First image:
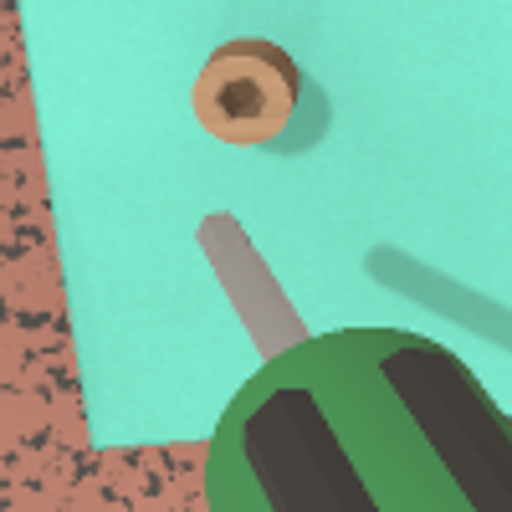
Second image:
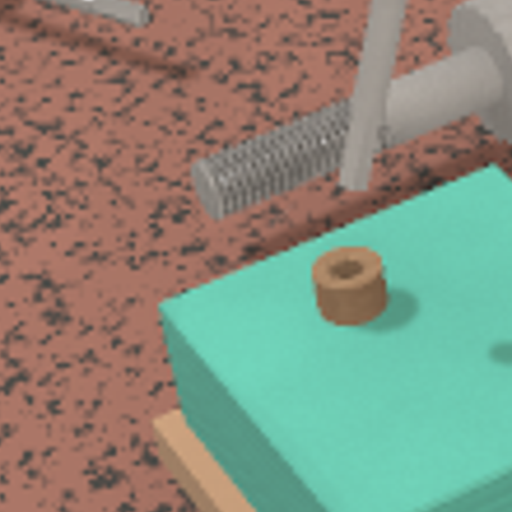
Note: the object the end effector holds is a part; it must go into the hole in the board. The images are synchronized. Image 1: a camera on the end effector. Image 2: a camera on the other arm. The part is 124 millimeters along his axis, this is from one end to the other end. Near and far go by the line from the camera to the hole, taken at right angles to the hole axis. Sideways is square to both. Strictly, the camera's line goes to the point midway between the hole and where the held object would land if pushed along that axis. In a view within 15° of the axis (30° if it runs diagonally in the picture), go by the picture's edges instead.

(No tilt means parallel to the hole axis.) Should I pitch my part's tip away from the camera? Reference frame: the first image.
No.

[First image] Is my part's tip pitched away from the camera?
Yes.

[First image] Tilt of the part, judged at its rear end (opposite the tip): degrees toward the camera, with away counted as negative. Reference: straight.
11°

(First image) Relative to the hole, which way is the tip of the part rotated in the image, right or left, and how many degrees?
Left, 17 degrees

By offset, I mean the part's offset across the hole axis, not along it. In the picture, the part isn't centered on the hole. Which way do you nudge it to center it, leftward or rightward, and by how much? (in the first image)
Leftward, 3.1 mm

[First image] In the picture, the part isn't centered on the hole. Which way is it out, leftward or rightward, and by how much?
Rightward, 3.1 mm

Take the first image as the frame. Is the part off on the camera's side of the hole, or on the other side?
the other side
